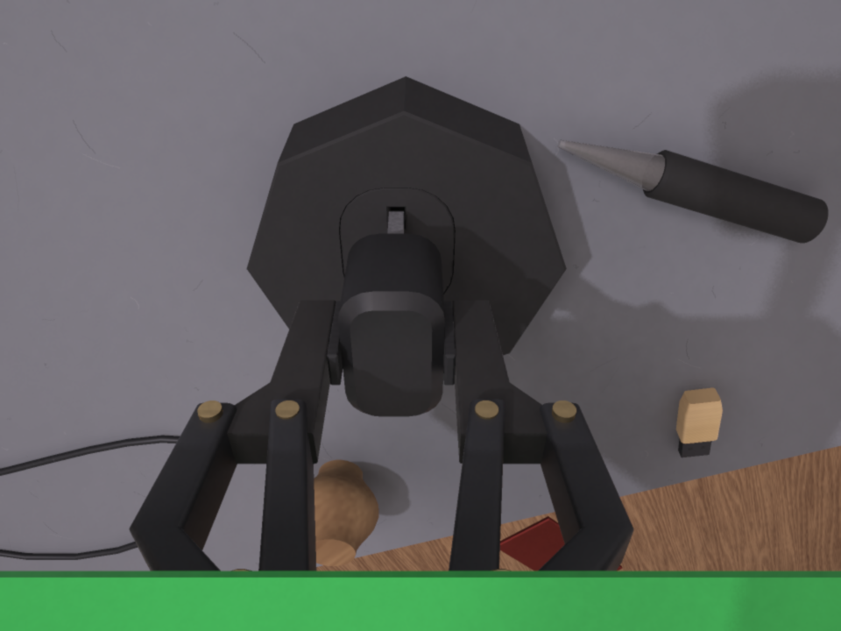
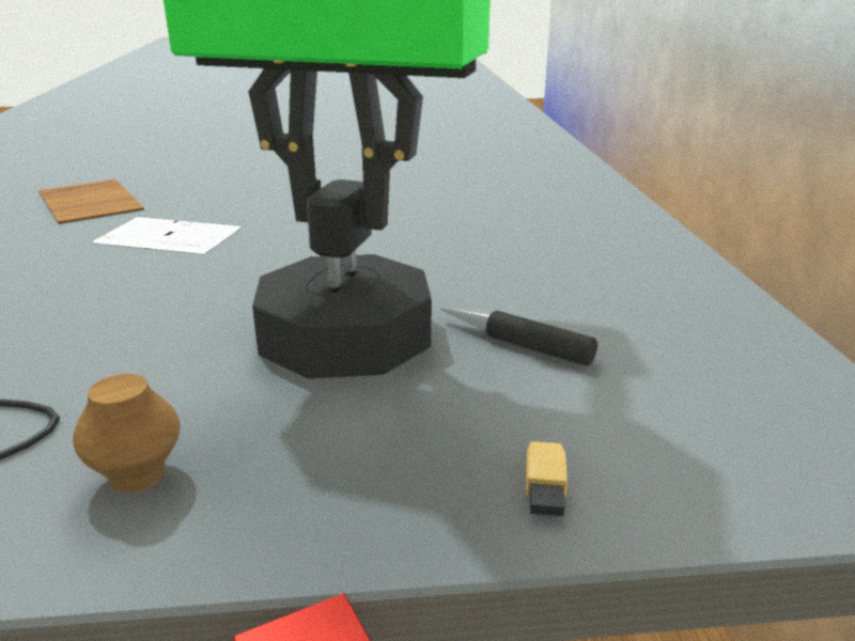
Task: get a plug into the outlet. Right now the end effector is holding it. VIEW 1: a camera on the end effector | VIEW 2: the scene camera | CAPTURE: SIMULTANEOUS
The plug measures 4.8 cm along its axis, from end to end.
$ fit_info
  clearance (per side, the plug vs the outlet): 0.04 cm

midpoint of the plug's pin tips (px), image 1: (397, 254)
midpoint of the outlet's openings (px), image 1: (397, 252)
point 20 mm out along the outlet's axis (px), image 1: (395, 292)
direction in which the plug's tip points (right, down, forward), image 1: [0.00, -0.62, 0.79]
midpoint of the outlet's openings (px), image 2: (343, 281)
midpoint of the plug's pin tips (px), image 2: (343, 277)
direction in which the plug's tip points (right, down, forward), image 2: [-0.01, 0.89, 0.45]
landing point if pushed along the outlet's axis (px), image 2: (343, 280)
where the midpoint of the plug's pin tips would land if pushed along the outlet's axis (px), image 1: (397, 251)
